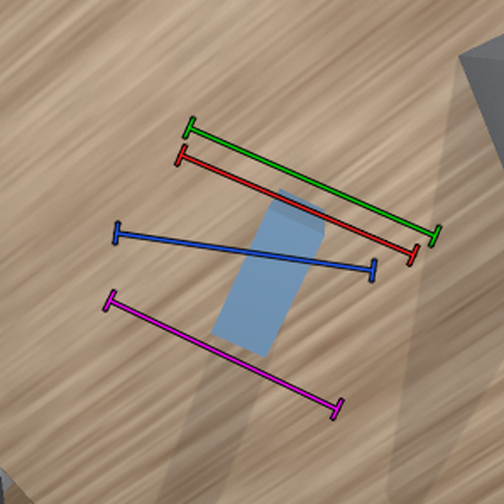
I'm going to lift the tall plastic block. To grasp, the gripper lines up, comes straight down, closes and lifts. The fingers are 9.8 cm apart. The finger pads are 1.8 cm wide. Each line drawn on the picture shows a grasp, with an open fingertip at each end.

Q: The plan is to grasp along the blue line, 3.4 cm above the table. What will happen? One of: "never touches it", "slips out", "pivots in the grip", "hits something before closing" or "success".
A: success
